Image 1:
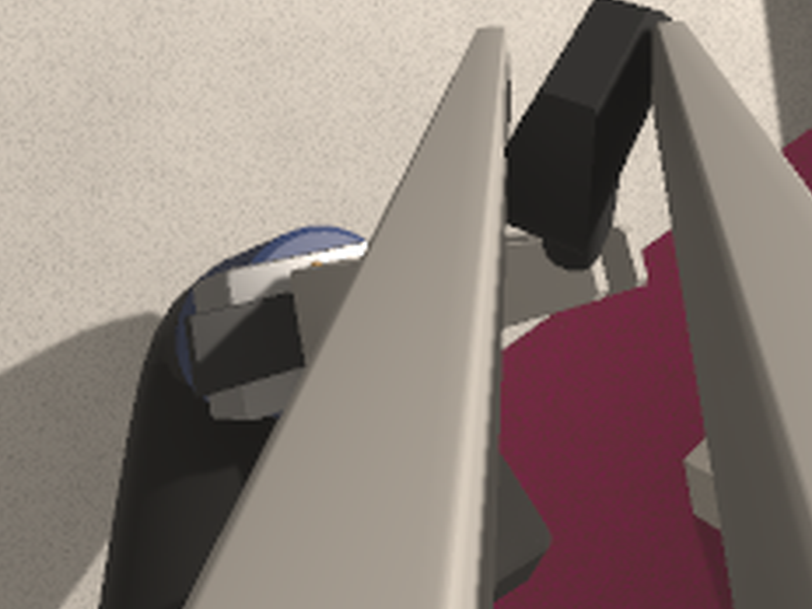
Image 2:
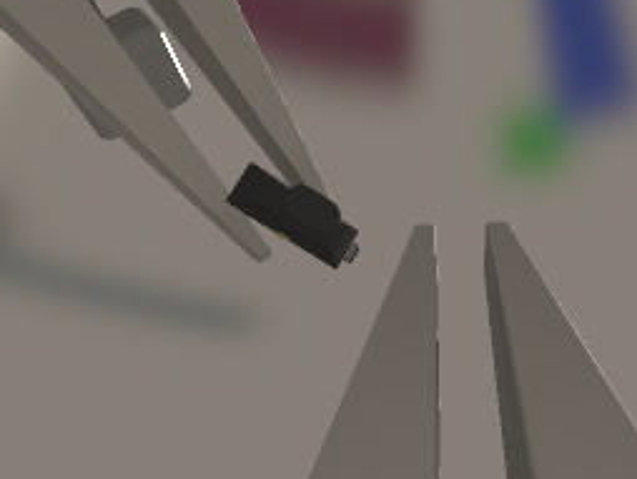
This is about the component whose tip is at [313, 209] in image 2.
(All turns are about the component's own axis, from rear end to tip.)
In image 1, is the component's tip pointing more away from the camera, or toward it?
away

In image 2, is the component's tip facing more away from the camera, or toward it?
toward

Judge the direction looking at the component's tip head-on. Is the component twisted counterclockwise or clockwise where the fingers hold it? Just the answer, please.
counterclockwise
